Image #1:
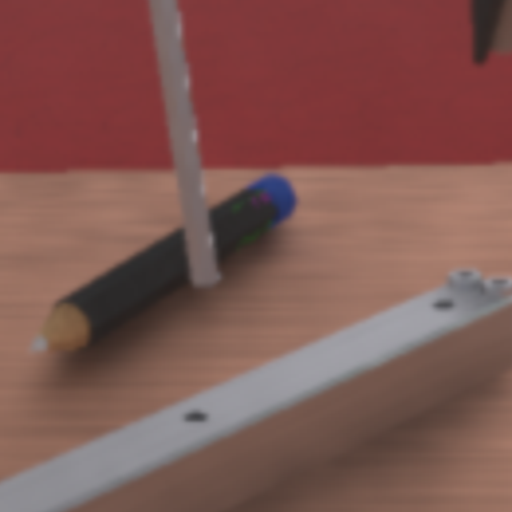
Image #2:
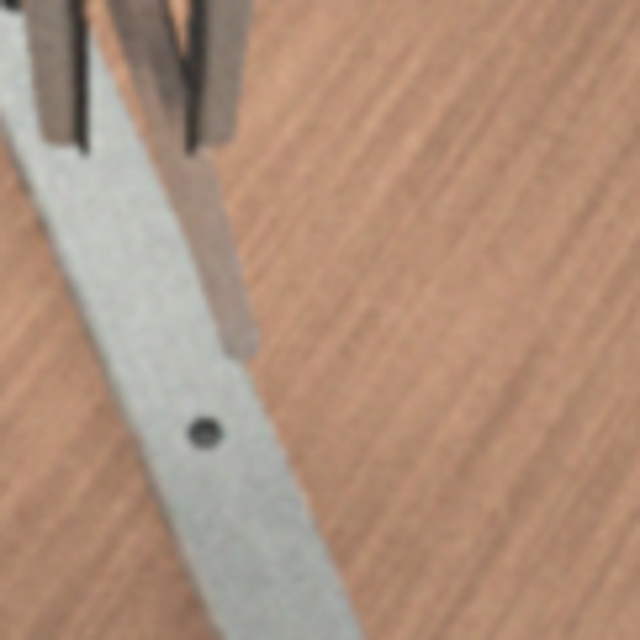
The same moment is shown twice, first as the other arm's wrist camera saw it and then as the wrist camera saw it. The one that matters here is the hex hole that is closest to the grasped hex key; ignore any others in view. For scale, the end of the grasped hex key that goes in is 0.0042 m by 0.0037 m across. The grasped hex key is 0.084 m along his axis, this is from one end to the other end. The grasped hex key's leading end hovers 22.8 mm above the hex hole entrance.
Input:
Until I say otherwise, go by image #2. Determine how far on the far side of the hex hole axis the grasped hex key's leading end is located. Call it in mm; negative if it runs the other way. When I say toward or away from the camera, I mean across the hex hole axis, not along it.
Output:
1
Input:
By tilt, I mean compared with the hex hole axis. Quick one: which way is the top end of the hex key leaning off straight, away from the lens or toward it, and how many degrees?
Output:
Toward the lens, 3°
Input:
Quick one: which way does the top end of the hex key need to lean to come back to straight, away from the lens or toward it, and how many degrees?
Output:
Away from the lens, 3°
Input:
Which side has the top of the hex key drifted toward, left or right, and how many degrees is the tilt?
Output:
Left, 6°
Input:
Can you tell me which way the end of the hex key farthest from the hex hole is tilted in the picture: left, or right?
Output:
Left
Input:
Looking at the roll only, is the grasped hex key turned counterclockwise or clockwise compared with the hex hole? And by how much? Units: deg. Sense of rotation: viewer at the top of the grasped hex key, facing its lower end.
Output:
Unclear from this view: somewhere between 35° clockwise and 0°. I'd look again from closer, or from another side.
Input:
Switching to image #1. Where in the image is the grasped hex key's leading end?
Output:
(205, 283)
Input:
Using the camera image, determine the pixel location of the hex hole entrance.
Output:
(196, 417)
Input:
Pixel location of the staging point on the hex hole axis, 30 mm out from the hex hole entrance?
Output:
(184, 232)
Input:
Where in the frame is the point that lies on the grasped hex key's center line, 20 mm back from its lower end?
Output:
(185, 152)
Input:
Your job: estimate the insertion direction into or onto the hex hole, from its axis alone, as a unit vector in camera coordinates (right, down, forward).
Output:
[0.07, 0.90, 0.43]
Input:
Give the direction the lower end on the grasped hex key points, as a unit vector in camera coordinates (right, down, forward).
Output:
[0.16, 0.92, 0.35]
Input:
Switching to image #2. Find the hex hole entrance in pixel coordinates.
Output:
(205, 433)
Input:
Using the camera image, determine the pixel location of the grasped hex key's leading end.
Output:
(241, 346)
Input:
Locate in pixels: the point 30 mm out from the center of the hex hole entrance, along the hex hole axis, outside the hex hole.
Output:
(203, 331)
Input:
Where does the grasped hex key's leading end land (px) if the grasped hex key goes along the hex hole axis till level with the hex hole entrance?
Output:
(239, 421)
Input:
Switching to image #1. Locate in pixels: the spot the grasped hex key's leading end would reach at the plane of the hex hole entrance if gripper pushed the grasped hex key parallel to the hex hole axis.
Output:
(214, 423)
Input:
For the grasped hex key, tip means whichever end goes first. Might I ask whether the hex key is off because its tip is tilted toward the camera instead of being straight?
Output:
Yes
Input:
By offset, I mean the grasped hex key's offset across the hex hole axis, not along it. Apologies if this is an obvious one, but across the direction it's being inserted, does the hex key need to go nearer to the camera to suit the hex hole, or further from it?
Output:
further
